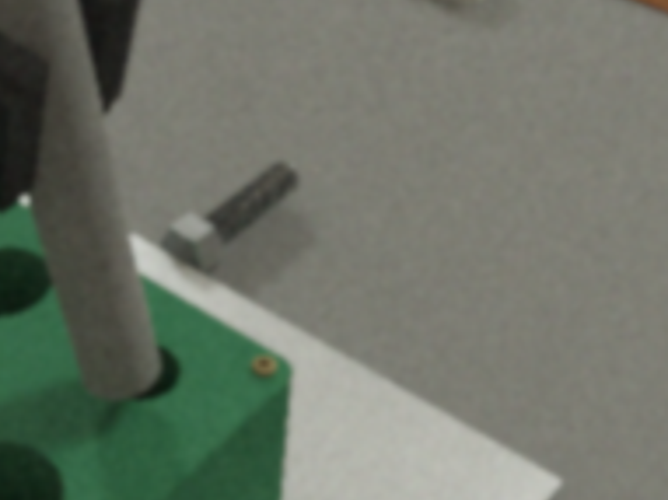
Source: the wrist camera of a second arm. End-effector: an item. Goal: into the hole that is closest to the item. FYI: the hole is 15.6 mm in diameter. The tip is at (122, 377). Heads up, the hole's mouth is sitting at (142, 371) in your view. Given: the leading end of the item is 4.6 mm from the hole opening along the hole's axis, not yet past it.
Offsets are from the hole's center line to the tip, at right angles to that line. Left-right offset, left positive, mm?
3.9 mm
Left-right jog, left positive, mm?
-3.9 mm
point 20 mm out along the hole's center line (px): (137, 299)
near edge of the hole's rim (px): (144, 401)
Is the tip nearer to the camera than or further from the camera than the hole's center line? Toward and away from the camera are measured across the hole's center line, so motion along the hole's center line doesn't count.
nearer
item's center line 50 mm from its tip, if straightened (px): (103, 166)
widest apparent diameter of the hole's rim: 78 px
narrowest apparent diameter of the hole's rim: 58 px
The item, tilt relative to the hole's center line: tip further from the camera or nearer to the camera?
nearer
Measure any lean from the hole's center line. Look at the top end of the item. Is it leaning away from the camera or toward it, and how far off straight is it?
Away from the camera, 4 degrees
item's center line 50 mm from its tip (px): (64, 159)
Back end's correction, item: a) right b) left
a
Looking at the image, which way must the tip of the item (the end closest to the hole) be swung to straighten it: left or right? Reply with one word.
left
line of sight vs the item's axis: 46°
